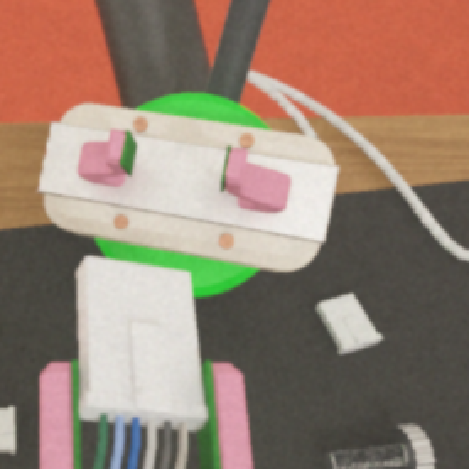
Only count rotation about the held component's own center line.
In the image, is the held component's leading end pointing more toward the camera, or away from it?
Away
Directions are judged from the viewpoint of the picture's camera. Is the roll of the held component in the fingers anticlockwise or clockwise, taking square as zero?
Clockwise
